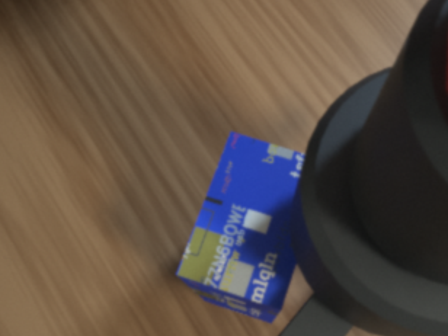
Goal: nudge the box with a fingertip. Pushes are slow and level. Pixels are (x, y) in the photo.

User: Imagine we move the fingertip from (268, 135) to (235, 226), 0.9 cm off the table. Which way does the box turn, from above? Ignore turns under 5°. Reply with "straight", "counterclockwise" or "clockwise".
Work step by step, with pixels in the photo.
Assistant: In the photo, it goes mostly down.
The center of mass is at (254, 245). Projected to the push's height, it's at (254, 260).
The push's line passes left of the center of mass.
Pushing down, left of the center of mass, turns it counterclockwise.
Answer: counterclockwise
